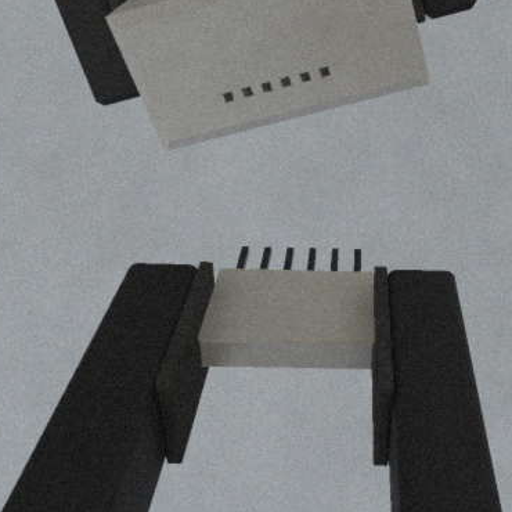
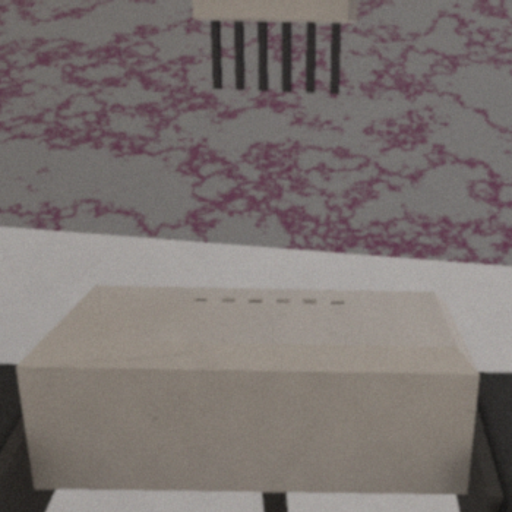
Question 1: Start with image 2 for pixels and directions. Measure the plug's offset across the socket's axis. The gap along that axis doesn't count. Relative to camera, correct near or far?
Near
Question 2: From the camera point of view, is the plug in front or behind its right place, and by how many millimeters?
Behind, 19.4 mm
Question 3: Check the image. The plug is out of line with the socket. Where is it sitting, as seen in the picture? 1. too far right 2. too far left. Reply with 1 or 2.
1
